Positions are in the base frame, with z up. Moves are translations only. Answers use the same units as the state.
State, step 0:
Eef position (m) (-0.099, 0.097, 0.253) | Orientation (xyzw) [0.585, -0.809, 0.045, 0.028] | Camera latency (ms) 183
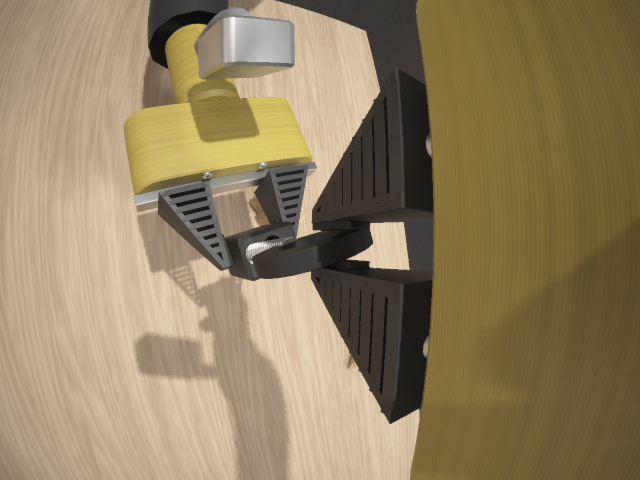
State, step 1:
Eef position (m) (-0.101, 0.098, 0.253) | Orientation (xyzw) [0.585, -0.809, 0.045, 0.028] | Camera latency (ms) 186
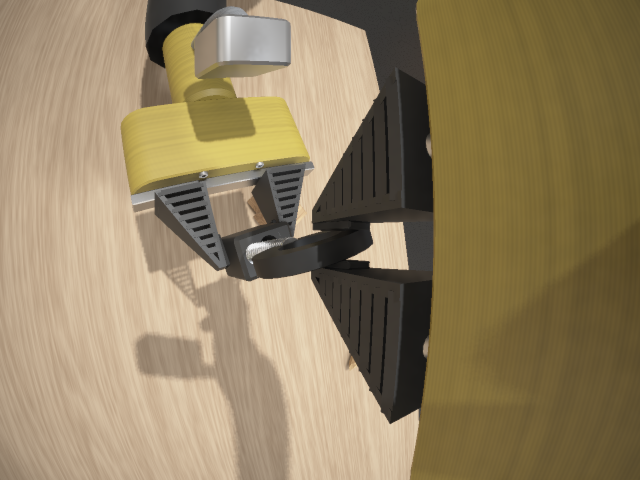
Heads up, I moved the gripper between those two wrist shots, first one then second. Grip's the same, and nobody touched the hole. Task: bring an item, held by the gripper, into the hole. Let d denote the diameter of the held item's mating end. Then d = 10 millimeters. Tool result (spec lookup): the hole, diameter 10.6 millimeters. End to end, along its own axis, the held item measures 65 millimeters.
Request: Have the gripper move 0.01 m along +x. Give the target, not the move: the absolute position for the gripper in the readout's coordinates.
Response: (-0.091, 0.098, 0.253)
